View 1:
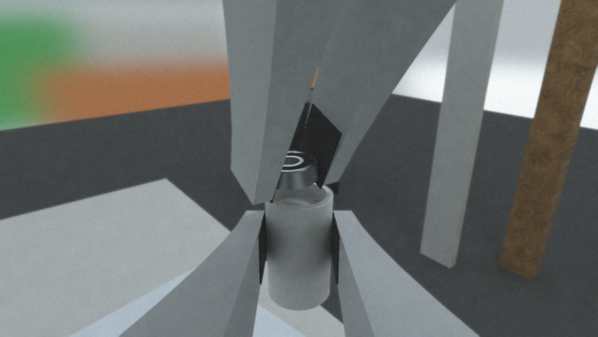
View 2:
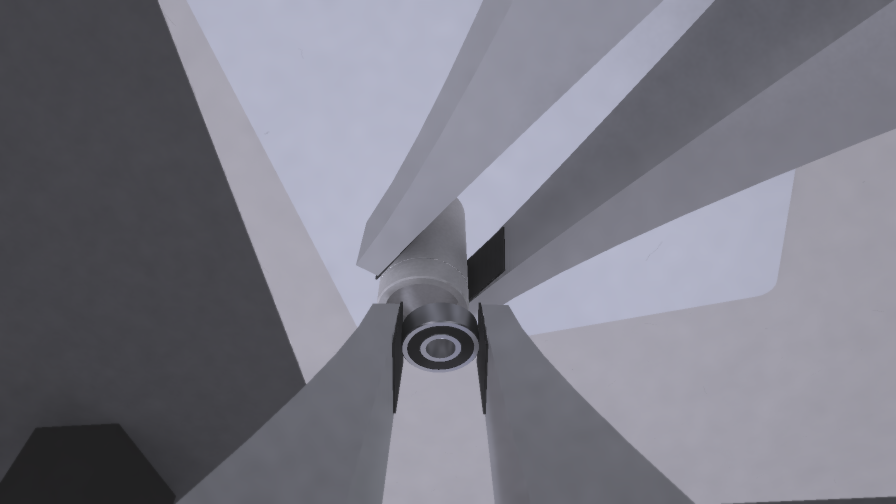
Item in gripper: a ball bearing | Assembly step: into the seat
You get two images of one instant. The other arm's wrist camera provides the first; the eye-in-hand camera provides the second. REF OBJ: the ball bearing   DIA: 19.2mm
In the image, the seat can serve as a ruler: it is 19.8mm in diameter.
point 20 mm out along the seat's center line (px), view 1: (298, 139)
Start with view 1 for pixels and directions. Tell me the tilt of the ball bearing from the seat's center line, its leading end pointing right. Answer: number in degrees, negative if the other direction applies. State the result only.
2
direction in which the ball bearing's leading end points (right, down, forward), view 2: [-0.04, -0.64, 0.76]
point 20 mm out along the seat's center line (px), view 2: (419, 372)
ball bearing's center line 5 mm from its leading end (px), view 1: (288, 164)
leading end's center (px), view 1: (289, 177)
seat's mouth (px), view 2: (422, 311)
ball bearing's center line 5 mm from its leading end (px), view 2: (440, 344)
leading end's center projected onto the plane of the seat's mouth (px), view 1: (289, 197)
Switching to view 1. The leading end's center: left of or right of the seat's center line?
left
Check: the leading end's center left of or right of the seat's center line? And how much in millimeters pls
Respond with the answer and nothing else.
left, 3.2 mm
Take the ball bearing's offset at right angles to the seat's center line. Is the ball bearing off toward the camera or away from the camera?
toward the camera
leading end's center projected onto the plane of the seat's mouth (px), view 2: (440, 308)
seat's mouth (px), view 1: (298, 193)
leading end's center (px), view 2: (439, 329)
